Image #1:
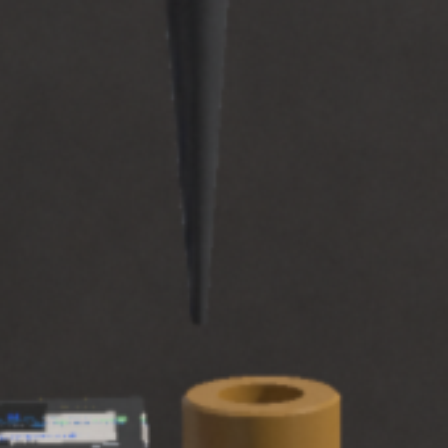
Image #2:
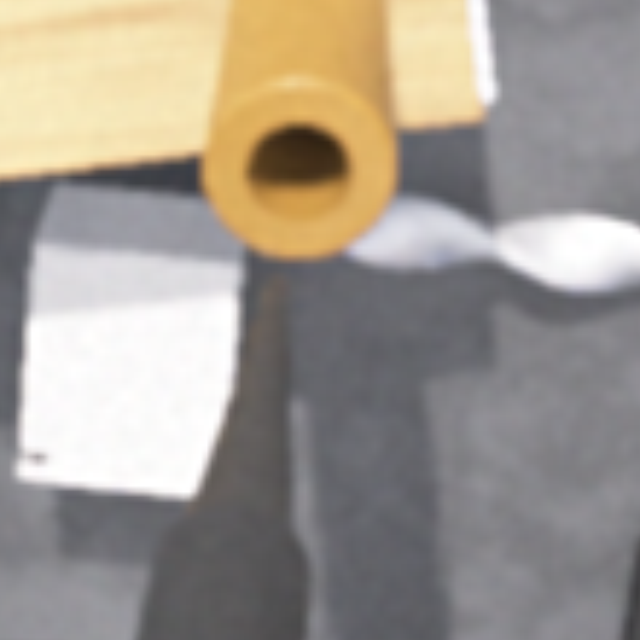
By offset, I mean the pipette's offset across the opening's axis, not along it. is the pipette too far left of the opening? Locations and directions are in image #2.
yes
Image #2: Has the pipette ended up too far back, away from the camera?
Yes
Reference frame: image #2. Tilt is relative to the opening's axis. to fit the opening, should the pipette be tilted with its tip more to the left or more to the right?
left
